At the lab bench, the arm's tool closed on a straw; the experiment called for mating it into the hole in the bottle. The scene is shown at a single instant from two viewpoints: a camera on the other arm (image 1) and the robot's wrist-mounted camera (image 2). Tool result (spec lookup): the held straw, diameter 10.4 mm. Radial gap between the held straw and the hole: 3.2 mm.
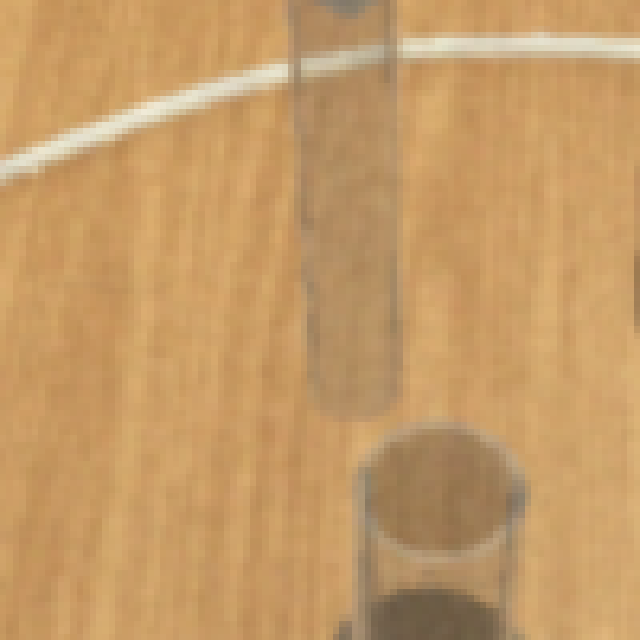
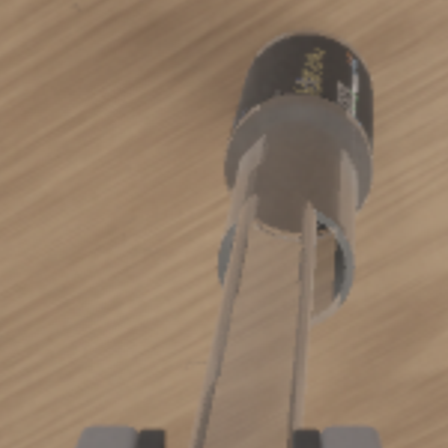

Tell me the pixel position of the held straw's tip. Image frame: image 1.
[355, 386]
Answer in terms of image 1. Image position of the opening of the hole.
[440, 490]
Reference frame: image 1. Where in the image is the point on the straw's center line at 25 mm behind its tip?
[349, 231]
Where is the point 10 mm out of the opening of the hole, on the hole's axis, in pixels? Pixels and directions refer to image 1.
[443, 437]
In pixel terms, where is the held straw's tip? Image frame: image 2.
[277, 224]
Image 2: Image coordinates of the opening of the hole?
[285, 267]
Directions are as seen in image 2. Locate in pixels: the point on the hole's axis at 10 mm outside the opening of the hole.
[281, 300]
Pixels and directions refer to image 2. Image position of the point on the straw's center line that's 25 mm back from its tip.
[266, 305]
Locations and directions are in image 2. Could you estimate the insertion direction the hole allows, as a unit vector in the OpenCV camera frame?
[0.06, -0.23, 0.97]
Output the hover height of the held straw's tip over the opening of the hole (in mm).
11
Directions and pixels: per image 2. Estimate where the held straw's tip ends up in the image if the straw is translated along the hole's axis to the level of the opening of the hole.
[282, 192]
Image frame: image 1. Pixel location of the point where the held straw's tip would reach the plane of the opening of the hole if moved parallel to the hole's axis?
[354, 445]
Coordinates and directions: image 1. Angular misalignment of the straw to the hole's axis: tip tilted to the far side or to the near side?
near side
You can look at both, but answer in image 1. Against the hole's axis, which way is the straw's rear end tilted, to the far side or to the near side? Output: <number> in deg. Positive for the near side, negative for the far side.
-2
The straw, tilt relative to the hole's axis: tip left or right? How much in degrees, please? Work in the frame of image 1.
2 deg right
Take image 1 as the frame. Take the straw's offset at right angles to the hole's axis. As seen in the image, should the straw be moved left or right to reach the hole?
Right
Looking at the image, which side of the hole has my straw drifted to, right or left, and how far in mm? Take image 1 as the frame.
Left, 10 mm
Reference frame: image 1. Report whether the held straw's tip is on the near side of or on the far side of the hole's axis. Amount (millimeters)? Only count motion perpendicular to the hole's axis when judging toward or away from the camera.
6 mm to the far side
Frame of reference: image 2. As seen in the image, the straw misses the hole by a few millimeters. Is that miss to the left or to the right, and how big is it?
To the left, 2 mm
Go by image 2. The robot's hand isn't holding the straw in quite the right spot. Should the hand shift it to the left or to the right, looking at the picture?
It should shift it to the right.
